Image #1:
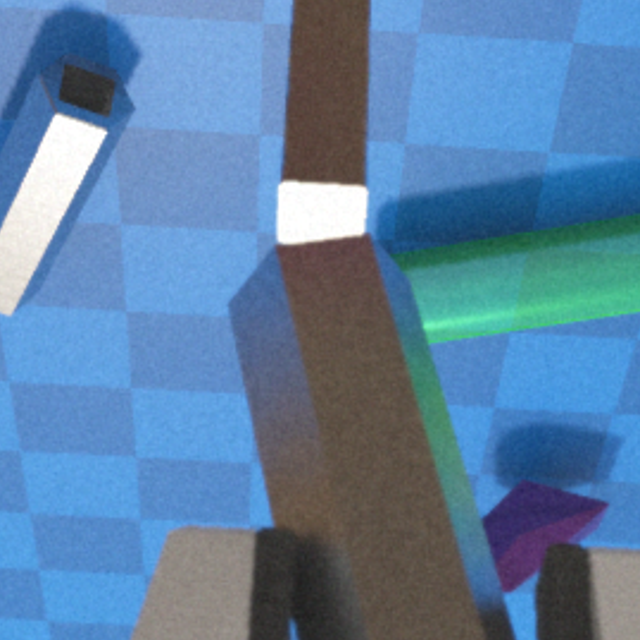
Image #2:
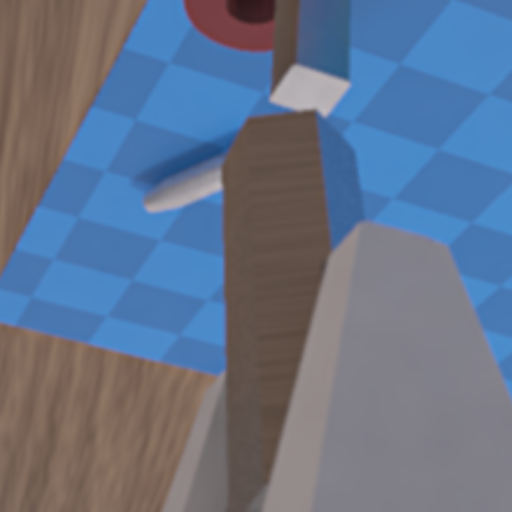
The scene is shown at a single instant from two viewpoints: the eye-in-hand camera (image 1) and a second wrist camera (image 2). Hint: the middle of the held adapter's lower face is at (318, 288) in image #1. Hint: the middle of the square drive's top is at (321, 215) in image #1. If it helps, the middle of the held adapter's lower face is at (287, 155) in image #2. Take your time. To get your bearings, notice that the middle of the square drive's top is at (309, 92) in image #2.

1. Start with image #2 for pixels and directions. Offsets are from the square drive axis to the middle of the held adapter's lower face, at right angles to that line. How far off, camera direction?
0.8 mm too close to the camera.
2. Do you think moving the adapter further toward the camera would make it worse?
Yes
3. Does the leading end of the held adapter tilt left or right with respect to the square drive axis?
Left
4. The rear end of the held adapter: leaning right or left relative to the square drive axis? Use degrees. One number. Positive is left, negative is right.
-5
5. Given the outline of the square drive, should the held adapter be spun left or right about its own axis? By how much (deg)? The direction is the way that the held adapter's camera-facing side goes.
31° right
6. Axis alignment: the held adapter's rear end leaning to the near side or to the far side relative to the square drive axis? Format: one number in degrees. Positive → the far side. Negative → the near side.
-12
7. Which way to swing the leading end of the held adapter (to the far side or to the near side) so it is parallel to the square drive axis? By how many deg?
12° to the near side
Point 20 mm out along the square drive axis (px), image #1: (311, 439)
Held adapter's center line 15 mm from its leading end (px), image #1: (363, 467)
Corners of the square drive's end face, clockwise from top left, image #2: (294, 64), (351, 83), (324, 118), (268, 100)
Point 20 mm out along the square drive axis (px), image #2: (303, 259)
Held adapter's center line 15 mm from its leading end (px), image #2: (297, 268)
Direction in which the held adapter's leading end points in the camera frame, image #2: [-0.05, -0.63, 0.78]
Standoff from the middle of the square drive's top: 8.7 mm
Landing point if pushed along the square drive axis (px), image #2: (291, 86)
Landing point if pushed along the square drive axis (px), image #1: (322, 196)
